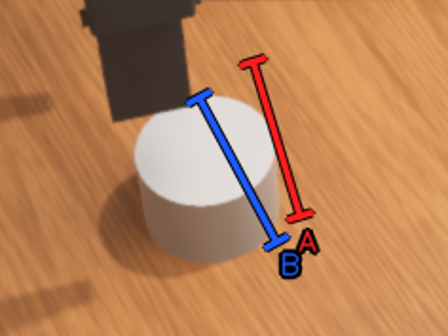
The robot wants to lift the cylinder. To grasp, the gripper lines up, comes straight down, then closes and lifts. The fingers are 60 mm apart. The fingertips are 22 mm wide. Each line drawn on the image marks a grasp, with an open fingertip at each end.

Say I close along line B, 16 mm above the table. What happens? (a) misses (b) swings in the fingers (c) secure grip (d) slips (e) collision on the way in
c
